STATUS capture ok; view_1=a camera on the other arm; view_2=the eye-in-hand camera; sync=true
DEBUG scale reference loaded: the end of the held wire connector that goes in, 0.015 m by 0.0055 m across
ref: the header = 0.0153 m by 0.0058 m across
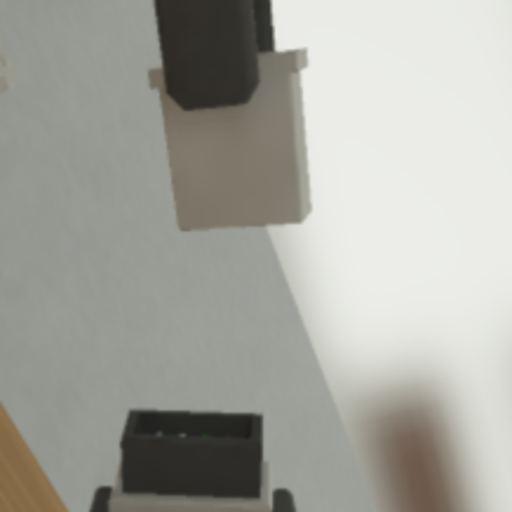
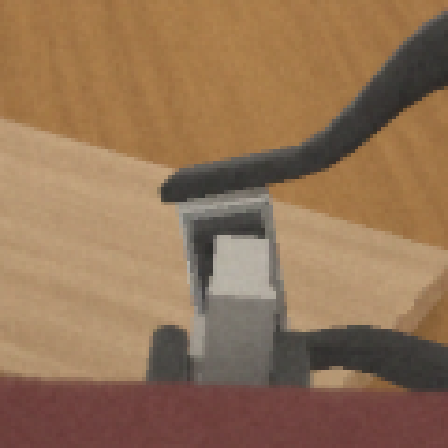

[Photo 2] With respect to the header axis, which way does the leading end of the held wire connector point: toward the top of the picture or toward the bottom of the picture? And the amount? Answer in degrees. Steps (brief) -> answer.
Leading end at (237, 306)
10 mm back along its center line: (235, 346)
If it were straight, that would be at (240, 331)
The difference has a component of 15.6 px toward the bottom of the picture
At about 10.38 px/mm, that's 15.6 / 10.38 = 1.5 mm
Its rear end leans asin(1.5 / 10) = 9° that way, so its leading end points toward the top of the picture
So: 9 degrees up
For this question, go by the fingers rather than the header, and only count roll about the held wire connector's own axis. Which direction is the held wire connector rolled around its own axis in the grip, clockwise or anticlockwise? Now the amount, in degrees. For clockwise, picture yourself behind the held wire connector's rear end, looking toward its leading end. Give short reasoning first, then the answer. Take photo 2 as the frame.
Across its leading end, its midline runs from (209, 304) to (264, 308)
Square in the fingers, that would run from (209, 305) to (264, 307)
So it's rolled about 2° clockwise
So: 2 degrees clockwise
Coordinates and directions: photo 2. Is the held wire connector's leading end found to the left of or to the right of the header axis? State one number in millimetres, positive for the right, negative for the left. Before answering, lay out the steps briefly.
Leading end at (237, 306), header at (239, 300)
Gap along the axis ≈ 26.9 mm
Pushed straight in, it lands at (229, 252)
Its miss has a component of 9.0 px to the left
Scale that way ≈ 8.41 px/mm
Offset = 9.0 / 8.41 = 1.1 mm
So: -1.1
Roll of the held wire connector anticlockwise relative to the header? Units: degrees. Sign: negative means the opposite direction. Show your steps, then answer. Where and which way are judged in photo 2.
Across its leading end, its midline runs from (209, 304) to (264, 308)
Matched to the header, that would run from (209, 310) to (264, 302)
So it's rolled about 13° clockwise
So: -13
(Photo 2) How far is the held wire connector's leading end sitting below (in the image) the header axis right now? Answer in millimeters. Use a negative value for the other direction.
-5.8
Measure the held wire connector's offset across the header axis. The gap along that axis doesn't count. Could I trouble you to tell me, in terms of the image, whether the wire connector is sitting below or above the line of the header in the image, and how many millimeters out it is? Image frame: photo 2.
Above, 5.8 mm
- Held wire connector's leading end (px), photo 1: (245, 222)
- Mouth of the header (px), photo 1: (193, 425)
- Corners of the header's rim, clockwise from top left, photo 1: (138, 412), (252, 416), (252, 438), (132, 434)
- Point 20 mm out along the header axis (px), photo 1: (194, 278)
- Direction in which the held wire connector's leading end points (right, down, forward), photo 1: [0.13, 0.91, 0.40]
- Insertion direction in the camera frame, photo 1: [-0.01, 0.88, 0.47]
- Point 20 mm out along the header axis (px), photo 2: (245, 344)
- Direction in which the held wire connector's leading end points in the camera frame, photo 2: [-0.01, -0.30, 0.95]
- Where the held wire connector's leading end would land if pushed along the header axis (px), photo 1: (239, 426)
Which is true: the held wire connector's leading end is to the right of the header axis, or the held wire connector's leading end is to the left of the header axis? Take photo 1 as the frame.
Right
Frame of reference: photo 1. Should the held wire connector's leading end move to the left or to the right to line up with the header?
Left
